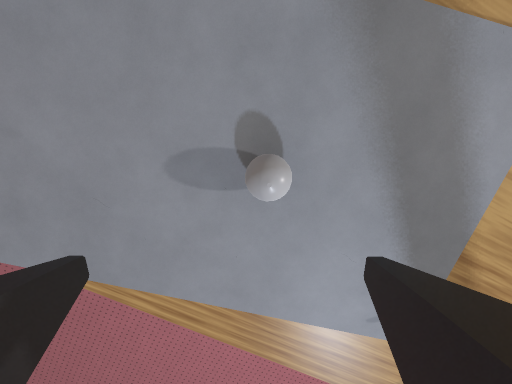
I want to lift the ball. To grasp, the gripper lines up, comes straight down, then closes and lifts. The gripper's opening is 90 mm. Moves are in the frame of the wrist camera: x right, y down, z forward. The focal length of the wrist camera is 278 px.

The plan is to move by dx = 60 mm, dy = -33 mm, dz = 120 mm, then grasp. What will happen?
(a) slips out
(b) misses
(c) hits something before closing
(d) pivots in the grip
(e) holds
c

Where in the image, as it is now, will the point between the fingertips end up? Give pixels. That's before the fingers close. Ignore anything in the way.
[322, 180]

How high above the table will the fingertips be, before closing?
22 mm

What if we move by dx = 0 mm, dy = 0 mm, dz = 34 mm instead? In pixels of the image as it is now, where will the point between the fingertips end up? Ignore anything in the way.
[234, 246]

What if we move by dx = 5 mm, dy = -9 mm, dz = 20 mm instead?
[244, 230]

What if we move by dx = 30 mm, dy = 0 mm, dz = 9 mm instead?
[313, 259]

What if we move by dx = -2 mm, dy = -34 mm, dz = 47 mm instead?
[232, 171]

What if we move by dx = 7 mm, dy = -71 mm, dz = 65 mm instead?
[251, 108]

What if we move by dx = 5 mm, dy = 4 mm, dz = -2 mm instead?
[242, 281]

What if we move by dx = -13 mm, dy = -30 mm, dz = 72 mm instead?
[216, 181]
